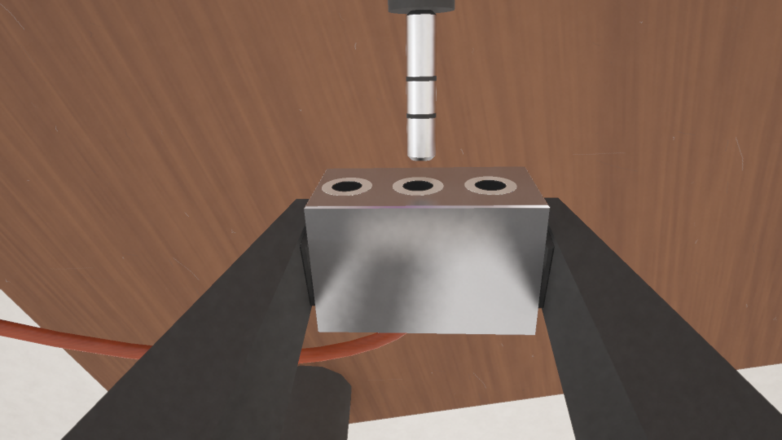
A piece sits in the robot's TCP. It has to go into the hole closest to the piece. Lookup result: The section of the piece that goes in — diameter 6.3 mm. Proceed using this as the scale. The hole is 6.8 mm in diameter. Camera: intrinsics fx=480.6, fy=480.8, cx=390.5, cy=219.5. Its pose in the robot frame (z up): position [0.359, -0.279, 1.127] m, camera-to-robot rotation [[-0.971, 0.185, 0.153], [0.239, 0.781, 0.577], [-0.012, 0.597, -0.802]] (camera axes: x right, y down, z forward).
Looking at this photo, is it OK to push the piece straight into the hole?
No. Tilt the piece's rear end 7° closer to the camera, pivoting on its tip. Shift the piece 1 mm left and 2 mm closer to the camera. Then guide it straight in.
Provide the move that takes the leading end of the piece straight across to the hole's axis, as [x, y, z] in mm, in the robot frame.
[0.8, -0.6, 2.0]
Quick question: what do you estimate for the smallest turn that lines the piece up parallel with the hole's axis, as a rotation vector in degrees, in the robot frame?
[-7, 1, 0]
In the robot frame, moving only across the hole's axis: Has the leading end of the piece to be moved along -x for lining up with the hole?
no
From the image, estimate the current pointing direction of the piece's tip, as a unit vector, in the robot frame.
[0.20, 0.93, 0.32]
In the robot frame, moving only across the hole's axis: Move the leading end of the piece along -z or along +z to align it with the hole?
+z
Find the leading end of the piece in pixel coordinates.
[421, 159]
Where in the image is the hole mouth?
[417, 185]
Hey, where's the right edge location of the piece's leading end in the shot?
[431, 159]
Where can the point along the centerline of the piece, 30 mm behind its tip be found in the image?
[421, 10]
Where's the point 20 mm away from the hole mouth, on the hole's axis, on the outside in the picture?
[417, 93]
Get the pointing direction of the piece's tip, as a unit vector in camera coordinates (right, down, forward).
[0.02, 0.95, 0.31]
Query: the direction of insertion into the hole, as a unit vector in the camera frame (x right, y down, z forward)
[0.03, 0.91, 0.42]
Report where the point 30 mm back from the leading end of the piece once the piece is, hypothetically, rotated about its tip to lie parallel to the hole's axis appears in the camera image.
[420, 10]
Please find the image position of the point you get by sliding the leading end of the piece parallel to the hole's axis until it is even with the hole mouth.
[421, 182]
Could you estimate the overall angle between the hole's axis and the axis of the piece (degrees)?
7°
